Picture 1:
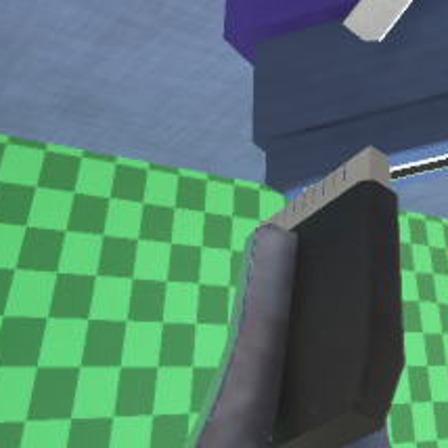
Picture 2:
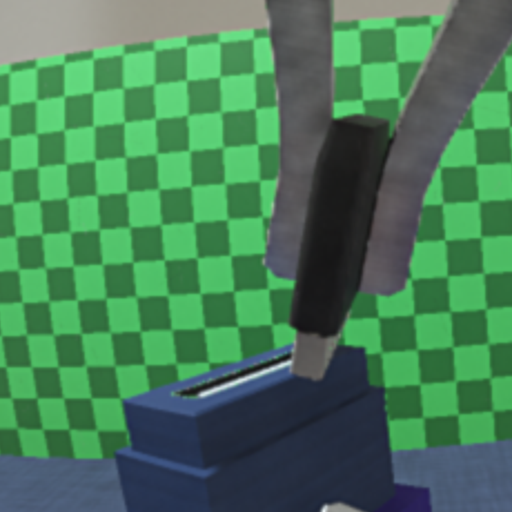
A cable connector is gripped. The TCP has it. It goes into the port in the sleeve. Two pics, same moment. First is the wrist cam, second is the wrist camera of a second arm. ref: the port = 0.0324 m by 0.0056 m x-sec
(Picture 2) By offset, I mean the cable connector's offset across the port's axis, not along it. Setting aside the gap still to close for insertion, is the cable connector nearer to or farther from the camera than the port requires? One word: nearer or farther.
farther
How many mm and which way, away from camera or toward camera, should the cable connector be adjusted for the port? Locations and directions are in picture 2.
4 mm toward the camera.
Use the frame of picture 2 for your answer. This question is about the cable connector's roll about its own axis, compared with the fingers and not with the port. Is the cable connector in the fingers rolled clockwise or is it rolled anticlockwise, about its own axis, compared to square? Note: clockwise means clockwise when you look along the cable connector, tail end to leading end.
clockwise
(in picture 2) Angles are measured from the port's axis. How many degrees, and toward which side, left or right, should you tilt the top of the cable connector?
14 degrees, left
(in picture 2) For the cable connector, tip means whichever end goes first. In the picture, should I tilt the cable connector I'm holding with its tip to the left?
No
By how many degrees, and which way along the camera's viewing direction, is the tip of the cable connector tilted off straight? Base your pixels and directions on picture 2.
12° away from the camera
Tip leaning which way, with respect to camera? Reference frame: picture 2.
Away from the camera.
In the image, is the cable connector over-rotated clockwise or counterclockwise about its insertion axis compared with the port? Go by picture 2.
counterclockwise
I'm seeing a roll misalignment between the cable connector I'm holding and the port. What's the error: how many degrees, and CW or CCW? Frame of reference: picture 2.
26° CCW
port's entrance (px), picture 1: (387, 174)
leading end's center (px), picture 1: (320, 193)
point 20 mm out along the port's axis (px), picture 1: (401, 293)
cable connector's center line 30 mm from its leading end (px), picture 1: (305, 379)
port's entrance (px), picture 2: (254, 371)
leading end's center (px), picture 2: (323, 341)
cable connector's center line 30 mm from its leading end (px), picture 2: (354, 170)
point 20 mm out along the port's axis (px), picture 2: (241, 250)
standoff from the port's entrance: 3 mm
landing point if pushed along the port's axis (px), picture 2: (324, 358)
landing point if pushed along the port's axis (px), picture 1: (319, 177)
